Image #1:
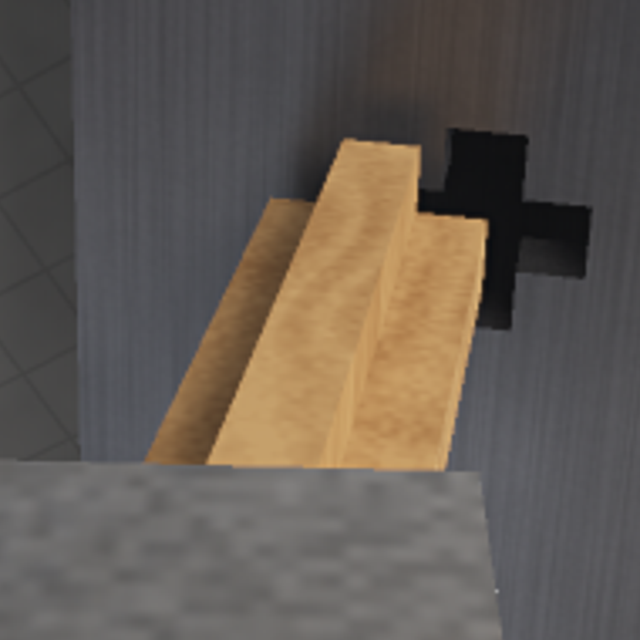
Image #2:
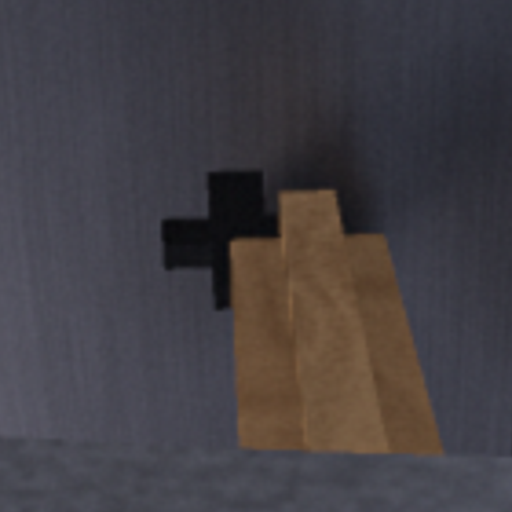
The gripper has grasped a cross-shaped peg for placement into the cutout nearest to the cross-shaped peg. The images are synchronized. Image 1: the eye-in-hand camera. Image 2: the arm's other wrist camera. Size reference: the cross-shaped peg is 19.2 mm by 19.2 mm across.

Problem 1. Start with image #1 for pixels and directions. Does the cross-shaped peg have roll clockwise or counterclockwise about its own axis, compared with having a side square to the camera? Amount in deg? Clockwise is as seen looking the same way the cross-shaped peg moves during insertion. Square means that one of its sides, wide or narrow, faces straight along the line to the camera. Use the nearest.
Counterclockwise, 14°

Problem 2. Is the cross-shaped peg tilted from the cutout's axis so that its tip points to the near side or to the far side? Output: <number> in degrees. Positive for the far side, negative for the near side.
1

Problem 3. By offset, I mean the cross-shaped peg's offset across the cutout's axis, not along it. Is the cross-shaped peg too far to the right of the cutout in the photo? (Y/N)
N

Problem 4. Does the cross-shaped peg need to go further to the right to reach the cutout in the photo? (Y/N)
Y
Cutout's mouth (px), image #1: (479, 231)
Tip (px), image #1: (377, 239)
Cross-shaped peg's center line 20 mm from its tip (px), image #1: (342, 345)
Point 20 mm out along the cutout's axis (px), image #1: (456, 339)
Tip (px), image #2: (307, 258)
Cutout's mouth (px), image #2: (238, 241)
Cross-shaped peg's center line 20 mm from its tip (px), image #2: (319, 339)
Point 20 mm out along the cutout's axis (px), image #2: (241, 315)
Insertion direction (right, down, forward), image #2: [-0.18, -0.44, 0.88]
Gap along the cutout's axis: 5 mm
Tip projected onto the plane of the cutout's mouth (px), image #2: (305, 242)
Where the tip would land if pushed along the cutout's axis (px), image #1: (385, 216)

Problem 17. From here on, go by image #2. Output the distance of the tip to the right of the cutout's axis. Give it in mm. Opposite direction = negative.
9
